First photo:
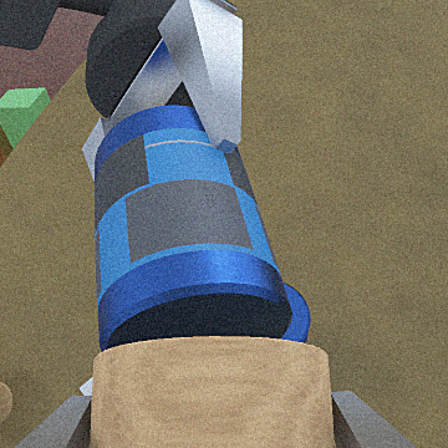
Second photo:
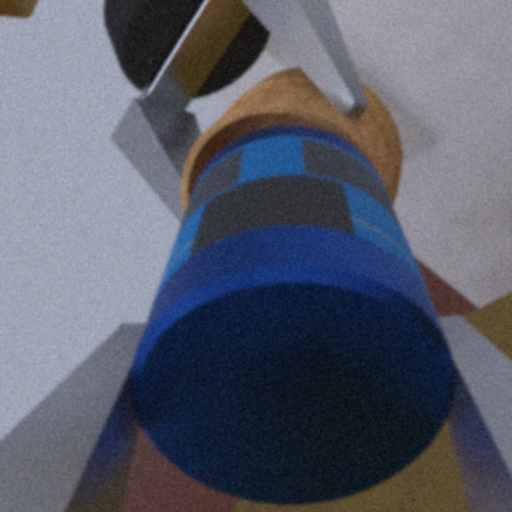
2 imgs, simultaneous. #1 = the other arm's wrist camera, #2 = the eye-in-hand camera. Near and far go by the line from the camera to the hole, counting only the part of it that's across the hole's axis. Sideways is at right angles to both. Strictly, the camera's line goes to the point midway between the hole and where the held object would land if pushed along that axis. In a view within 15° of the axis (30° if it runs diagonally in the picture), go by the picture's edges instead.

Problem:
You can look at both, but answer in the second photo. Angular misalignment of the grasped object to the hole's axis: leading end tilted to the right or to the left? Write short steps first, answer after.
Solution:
Leading end at x=289, y=218
50 mm back along its center line: x=291, y=306
If it were straight, that would be at x=240, y=306
The difference has a component of 43.6 px to the right
At about 4.13 px/mm, that's 43.6 / 4.13 = 10.6 mm
Its tail end leans asin(10.6 / 50) = 12° that way, so its leading end points to the left
Answer: Left

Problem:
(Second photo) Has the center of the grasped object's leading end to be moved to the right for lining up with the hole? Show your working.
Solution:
Leading end at x=289, y=218, hole at x=279, y=208
Gap along the axis ≈ 8.3 mm
Pushed straight in, it lands at x=295, y=207
Its miss has a component of 13.5 px to the right
Scale that way ≈ 3.04 px/mm
Offset = 13.5 / 3.04 = 4.4 mm
Answer: No

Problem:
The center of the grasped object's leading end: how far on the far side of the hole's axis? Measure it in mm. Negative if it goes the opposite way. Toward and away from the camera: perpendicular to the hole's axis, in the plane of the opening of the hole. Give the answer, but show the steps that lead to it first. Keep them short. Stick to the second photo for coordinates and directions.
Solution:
The second photo: leading end at x=289, y=218, hole at x=279, y=208
The first photo: leading end at x=198, y=343, hole at x=210, y=366
Let g be the gap along the axis, d the offset away from the second photo's camera, and s the offset to the right in the second photo
s ≈ 4.4 mm
In the second photo it looks 1.1 mm out along the axis: 0.49 g + 0.87 d - 0.02 s = 1.1
In the first photo it looks 7.4 mm out along the axis: 0.98 g - 0.03 d - 0.19 s = 7.4
Solving: g = 8.3 mm, d = -3.3 mm
Answer: -3.3

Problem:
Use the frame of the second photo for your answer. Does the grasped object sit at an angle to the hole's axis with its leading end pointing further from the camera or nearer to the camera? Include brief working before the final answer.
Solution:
Leading end at x=289, y=218
50 mm back along its center line: x=291, y=306
If it were straight, that would be at x=240, y=306
The difference has a component of 21.3 px nearer to the camera
At about 3.24 px/mm, that's 21.3 / 3.24 = 6.6 mm
Its tail end leans asin(6.6 / 50) = 8° that way, so its leading end points further from the camera
Answer: Further

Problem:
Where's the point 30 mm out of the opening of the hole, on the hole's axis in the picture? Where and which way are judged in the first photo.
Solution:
x=209, y=275

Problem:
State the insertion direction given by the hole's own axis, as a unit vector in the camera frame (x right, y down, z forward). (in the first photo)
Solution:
[0.01, 0.91, -0.42]

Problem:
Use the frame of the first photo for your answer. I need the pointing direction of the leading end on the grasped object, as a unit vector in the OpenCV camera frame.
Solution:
[0.17, 0.80, -0.58]

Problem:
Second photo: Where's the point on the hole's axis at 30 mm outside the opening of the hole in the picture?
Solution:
x=253, y=251

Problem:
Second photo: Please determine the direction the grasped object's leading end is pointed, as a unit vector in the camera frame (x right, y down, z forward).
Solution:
[0.01, -0.30, 0.95]

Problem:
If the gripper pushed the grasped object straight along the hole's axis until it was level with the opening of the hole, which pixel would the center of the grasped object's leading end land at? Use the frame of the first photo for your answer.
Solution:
x=198, y=368

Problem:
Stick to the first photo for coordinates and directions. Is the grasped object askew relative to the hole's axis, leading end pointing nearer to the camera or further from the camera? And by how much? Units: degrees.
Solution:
11° nearer
